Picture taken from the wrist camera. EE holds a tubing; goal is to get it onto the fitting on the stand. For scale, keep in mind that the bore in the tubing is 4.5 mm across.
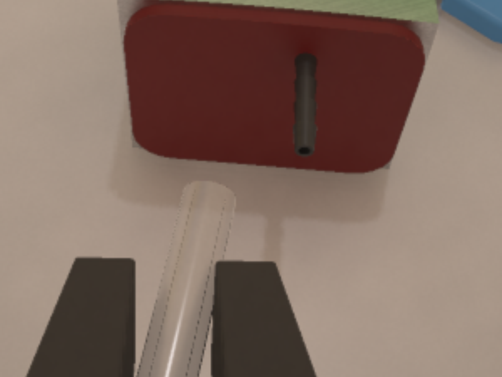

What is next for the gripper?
Swing the tubing's tail end 6 degrees to the right, pivoting on its leading end. Shift the tubing 14 mm to the right and 13 mm away from the viewer. Then guide it straight on.
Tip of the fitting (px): (304, 150)
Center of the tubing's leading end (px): (210, 194)
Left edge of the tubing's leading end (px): (184, 190)
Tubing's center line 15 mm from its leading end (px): (188, 289)
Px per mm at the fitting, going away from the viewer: 3.5
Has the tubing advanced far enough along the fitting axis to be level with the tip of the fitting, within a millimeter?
No
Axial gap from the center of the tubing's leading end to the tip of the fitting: 18 mm
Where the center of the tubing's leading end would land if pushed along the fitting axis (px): (220, 95)
